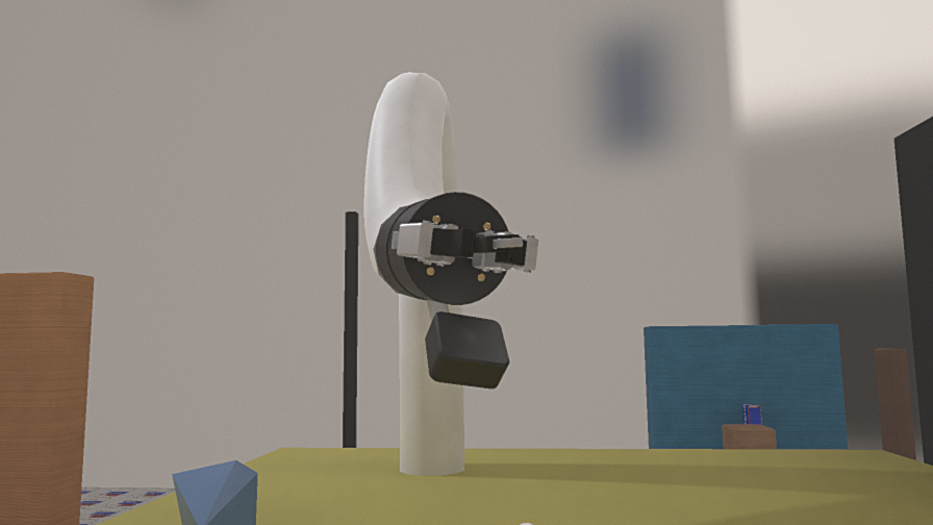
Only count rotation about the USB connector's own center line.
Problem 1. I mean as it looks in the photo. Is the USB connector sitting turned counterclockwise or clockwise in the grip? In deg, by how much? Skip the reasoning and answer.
counterclockwise, 11 degrees
